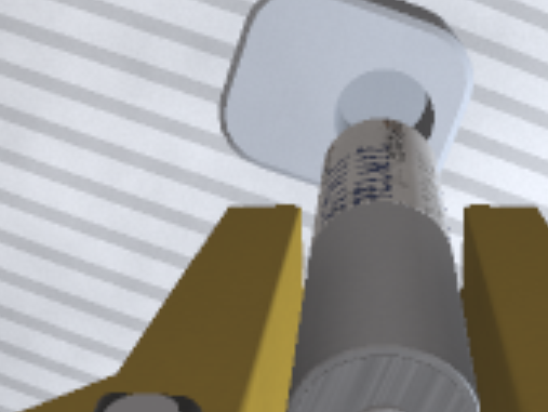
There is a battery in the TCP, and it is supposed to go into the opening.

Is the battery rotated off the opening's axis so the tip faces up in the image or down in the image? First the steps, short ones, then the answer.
Tip at (380, 172)
50 mm back along its center line: (382, 342)
If it were straight, that would be at (384, 309)
The difference has a component of 34.0 px down in the image
At about 8.36 px/mm, that's 34.0 / 8.36 = 4.1 mm
Its tail end leans asin(4.1 / 50) = 5° that way, so its tip points up in the image
So: Up
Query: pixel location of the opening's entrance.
(384, 118)
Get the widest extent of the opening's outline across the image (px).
100
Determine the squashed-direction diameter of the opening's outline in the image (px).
97
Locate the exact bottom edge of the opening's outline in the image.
(384, 167)
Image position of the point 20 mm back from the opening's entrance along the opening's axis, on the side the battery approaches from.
(385, 143)
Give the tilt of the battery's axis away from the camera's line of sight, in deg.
21
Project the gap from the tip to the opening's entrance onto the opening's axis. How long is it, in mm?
Hard to tell when looking along the axis: about 32 to 51 mm. A side view would help.
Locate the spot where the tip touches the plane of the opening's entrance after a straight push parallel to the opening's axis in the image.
(378, 113)
